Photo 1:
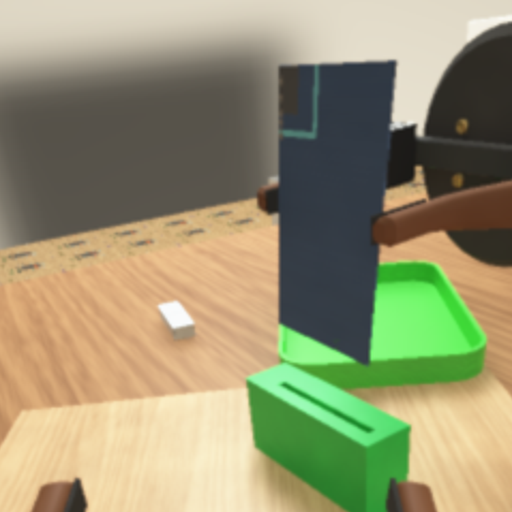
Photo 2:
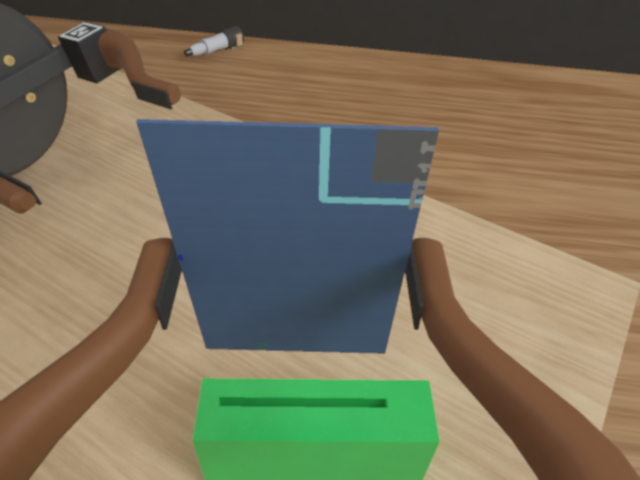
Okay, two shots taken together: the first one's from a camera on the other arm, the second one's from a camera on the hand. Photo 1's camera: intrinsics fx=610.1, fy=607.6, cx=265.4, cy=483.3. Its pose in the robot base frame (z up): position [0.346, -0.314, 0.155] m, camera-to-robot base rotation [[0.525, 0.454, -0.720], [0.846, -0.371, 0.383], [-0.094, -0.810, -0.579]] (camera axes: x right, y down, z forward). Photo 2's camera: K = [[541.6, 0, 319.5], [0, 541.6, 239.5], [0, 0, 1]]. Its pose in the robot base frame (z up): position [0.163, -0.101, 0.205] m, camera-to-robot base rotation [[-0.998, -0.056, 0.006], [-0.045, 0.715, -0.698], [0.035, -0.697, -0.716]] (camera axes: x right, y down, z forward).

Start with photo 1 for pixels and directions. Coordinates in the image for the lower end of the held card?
[320, 343]

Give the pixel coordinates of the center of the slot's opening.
[323, 405]

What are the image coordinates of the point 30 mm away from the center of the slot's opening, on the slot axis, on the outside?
[319, 334]

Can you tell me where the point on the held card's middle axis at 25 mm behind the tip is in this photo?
[323, 274]

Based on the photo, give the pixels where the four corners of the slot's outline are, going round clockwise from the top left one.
[278, 384], [284, 382], [374, 429], [368, 433]

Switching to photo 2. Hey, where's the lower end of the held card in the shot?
[295, 350]

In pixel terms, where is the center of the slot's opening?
[302, 401]

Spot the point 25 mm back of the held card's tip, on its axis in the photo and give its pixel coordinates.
[294, 306]

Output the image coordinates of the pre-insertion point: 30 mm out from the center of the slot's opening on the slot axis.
[304, 352]

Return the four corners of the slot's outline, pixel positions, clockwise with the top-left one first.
[219, 396], [385, 397], [386, 406], [218, 405]

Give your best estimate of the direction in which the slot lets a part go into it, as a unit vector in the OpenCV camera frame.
[-0.03, 0.70, 0.72]

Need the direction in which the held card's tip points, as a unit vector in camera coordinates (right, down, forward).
[-0.02, 0.63, 0.78]

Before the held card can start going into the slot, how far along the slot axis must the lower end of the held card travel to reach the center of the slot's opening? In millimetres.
27.9 mm

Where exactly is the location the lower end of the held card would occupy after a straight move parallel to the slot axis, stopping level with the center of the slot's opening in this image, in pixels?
[295, 395]

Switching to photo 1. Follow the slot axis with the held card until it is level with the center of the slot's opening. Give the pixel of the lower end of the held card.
[323, 409]

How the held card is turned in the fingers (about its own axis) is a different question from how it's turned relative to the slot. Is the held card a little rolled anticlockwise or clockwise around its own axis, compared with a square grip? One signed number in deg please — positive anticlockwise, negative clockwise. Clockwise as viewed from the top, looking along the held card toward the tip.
-1.1

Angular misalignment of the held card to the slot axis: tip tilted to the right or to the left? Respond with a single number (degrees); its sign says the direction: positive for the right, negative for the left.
-4.8

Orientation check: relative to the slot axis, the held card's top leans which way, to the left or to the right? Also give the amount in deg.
4.8° right

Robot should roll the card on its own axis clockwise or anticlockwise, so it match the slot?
anticlockwise

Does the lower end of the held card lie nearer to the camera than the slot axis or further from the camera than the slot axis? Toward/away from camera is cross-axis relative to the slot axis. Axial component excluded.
Nearer

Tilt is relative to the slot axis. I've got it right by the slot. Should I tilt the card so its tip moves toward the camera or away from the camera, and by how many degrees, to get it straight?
Tip away from the camera, 2.5°

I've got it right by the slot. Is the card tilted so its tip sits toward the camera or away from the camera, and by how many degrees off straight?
Tip toward the camera, 2.5°
